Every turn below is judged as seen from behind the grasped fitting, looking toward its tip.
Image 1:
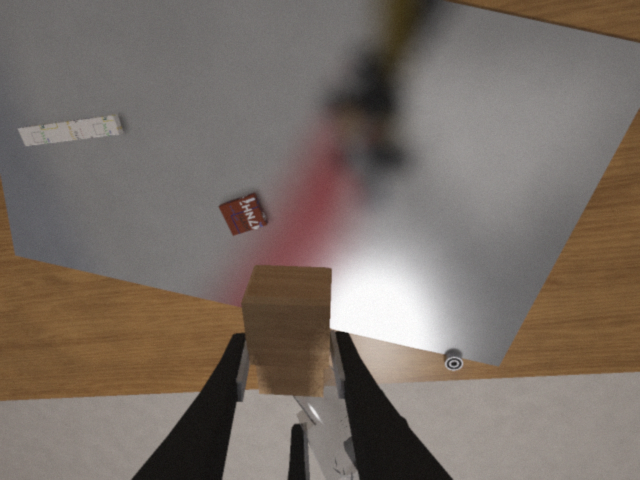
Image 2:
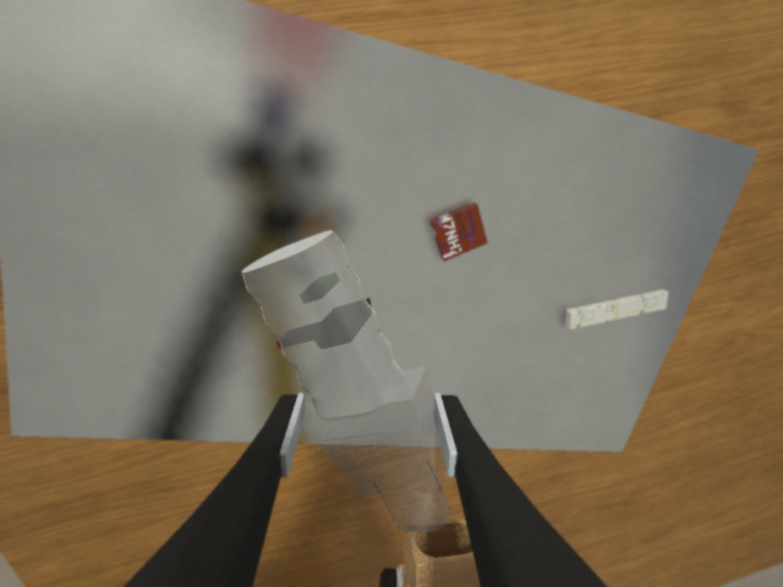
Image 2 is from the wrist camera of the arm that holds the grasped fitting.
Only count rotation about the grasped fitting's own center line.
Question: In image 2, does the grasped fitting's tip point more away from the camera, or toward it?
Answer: away
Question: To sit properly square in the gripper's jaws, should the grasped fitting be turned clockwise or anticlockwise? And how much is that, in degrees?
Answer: 21.8° anticlockwise
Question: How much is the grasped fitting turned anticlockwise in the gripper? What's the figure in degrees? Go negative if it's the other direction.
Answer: -21.8
